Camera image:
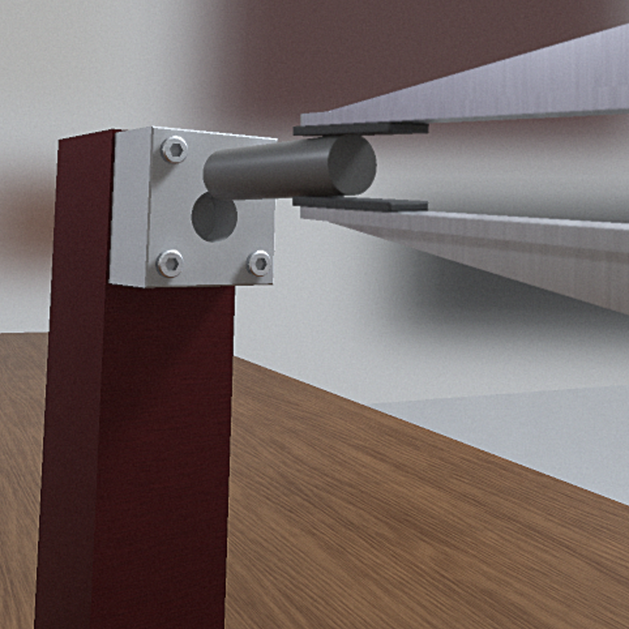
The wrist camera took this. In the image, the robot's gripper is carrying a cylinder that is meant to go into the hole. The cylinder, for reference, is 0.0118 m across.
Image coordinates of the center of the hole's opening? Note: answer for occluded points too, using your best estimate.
(214,216)
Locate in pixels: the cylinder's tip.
(225,175)
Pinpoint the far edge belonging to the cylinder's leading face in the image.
(247,174)
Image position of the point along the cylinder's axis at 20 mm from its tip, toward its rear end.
(273,171)
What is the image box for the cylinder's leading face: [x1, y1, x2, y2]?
[202, 149, 247, 200]
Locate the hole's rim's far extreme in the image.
(237,215)
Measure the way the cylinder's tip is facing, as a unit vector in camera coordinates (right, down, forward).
[-0.63, 0.05, 0.78]
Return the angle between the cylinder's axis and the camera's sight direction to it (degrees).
30
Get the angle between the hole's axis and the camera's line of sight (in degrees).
29
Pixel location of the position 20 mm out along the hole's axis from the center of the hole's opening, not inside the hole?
(258,215)
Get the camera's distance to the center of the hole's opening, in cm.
22.6 cm
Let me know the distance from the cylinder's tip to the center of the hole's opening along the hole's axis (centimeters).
1.6
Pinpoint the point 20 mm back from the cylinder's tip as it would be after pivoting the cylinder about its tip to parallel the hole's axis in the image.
(273,171)
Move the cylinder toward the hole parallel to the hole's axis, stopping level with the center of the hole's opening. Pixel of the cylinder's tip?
(191,177)
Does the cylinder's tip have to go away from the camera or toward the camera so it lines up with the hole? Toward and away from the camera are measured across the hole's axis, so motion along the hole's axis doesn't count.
Away
